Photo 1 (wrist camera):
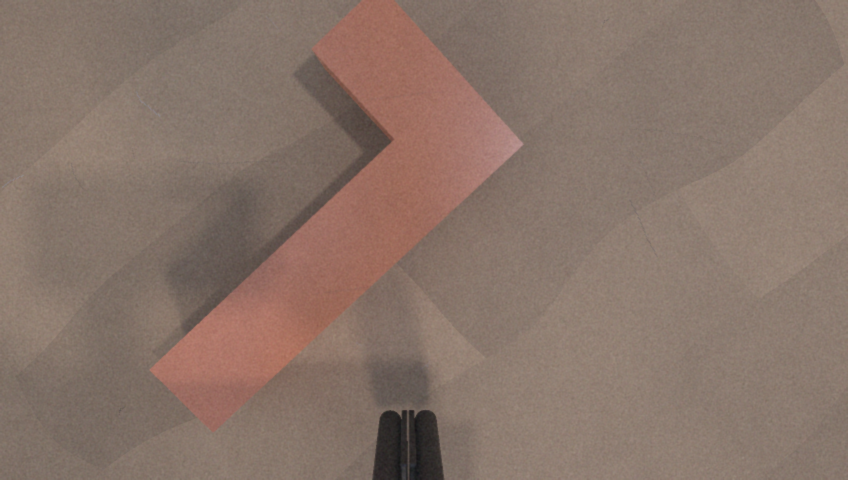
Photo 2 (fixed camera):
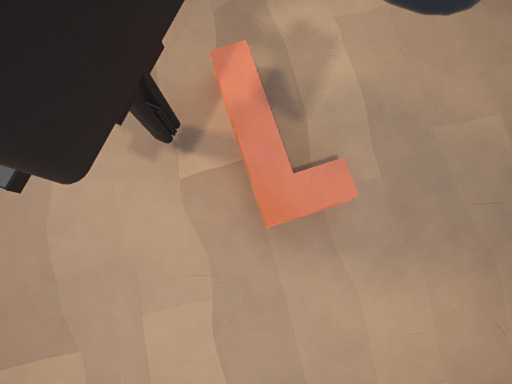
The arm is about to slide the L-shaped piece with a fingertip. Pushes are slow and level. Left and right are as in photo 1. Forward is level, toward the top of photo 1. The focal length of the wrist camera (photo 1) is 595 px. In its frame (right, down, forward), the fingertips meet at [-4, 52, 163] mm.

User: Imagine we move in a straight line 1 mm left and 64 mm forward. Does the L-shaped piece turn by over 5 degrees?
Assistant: Yes.

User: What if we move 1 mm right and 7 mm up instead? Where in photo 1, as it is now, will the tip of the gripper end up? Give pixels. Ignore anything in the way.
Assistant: [413, 441]
